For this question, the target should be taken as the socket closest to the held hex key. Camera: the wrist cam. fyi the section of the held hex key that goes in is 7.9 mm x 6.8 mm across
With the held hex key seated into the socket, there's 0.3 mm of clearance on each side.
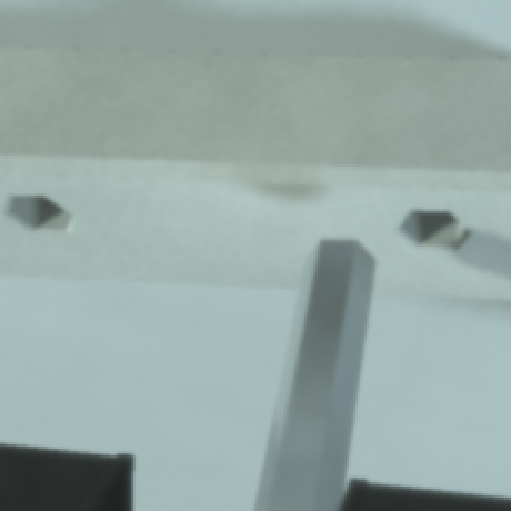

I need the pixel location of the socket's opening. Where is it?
[433, 230]

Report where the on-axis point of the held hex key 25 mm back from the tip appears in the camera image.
[304, 472]

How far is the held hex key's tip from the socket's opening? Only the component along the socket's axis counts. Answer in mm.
7.0 mm

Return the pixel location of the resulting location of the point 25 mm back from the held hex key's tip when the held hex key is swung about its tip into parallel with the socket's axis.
[286, 485]

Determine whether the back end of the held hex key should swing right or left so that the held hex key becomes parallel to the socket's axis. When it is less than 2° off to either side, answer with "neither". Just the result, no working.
Left

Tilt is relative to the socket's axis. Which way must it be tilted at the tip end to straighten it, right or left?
right

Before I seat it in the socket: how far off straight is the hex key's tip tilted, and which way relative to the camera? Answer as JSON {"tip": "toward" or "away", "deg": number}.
{"tip": "away", "deg": 7}

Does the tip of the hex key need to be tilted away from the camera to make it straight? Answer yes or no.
no

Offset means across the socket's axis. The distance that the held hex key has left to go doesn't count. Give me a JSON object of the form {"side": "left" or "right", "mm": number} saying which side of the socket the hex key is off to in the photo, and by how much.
{"side": "left", "mm": 9.6}

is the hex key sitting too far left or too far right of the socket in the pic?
too far left

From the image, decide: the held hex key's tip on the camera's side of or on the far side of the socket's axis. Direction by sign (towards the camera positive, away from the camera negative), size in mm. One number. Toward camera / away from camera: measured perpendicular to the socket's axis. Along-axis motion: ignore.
+2.4

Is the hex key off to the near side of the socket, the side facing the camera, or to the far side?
near

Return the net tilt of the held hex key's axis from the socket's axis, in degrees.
8°
